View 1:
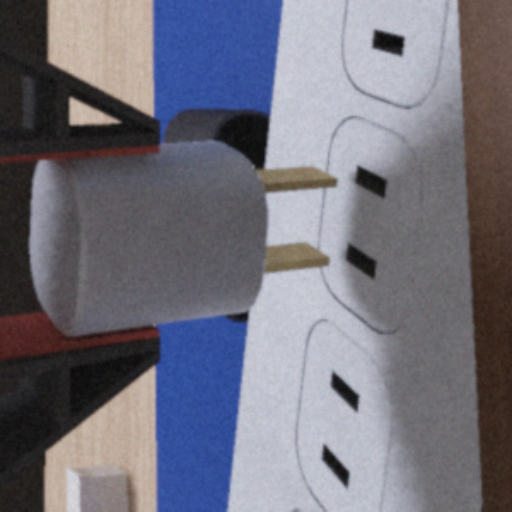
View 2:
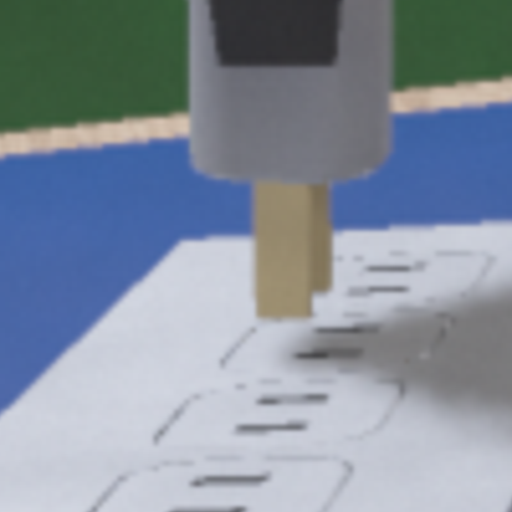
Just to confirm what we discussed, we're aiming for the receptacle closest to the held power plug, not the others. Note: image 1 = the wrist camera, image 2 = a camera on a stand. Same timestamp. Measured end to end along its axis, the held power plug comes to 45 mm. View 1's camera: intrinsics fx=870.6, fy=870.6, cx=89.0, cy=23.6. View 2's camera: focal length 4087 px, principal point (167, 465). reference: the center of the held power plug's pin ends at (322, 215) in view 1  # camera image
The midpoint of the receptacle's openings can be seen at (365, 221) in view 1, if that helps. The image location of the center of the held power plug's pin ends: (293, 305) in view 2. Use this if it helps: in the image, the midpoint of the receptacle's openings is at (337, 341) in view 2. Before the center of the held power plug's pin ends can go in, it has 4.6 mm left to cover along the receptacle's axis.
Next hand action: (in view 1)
Tilt the held power plug's rear end 3 degrees up in the image and 4 degrees away from the camera, pivoting on its tip. Move the held power plug 1.1 mm down in the image and 4.5 mm towards the camera. Then guide it straight in.

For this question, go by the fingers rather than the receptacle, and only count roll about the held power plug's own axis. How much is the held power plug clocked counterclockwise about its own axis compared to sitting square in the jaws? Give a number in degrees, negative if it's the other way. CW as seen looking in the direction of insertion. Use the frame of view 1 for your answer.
-8
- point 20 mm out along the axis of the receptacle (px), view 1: (248, 224)
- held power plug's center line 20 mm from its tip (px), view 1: (211, 225)
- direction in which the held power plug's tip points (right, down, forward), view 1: [0.93, 0.00, 0.37]
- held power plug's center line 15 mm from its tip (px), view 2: (292, 177)
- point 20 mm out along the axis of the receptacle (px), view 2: (322, 170)
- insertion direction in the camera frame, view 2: [0.10, 0.97, 0.24]
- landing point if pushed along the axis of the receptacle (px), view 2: (297, 344)
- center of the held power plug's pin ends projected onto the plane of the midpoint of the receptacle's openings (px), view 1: (348, 214)

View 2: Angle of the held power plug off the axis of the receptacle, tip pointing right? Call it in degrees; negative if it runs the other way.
-5

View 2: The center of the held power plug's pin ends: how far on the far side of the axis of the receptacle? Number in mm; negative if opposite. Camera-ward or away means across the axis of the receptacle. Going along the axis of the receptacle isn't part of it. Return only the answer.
0.3
